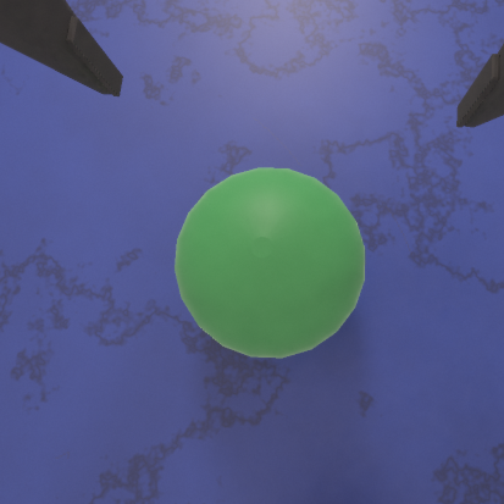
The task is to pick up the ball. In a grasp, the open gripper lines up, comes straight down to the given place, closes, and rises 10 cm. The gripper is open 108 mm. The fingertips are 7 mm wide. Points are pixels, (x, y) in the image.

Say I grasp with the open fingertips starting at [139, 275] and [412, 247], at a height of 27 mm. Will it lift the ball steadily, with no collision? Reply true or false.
true
